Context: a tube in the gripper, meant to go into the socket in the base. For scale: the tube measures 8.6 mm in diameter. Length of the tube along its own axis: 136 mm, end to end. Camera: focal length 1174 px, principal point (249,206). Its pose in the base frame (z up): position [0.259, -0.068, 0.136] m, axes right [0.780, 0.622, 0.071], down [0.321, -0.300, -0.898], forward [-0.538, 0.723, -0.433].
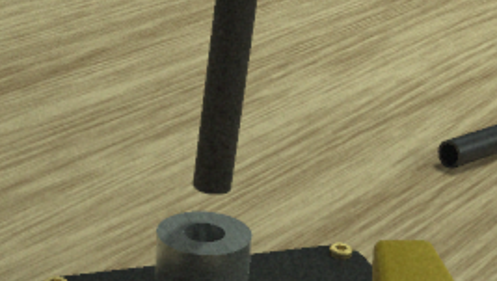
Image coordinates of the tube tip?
(212,186)
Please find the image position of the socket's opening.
(204,232)
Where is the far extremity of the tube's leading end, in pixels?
(212,177)
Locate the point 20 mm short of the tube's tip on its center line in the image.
(223,102)
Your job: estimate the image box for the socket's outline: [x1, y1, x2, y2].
[183, 223, 225, 242]
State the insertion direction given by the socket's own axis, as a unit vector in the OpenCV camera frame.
[-0.07, 0.90, 0.43]
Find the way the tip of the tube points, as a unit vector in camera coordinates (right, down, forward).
[-0.13, 0.89, 0.44]
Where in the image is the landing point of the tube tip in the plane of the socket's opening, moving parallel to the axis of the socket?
(209,222)
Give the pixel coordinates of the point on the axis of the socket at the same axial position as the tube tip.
(206,196)
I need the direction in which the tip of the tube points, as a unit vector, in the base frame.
[-0.05, -0.03, -1.00]
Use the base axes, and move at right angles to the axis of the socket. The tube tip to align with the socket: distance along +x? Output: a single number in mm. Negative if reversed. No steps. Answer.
2.5
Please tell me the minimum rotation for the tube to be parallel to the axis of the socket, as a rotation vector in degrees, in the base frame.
[2, -3, 0]
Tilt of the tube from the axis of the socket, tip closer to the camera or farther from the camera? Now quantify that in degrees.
0°
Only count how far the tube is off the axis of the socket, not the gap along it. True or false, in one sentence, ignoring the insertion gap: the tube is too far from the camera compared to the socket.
True, it is too far from the camera.
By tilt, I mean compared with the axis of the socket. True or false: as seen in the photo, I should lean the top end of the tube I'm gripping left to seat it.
True
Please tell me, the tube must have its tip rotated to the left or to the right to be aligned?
To the right.
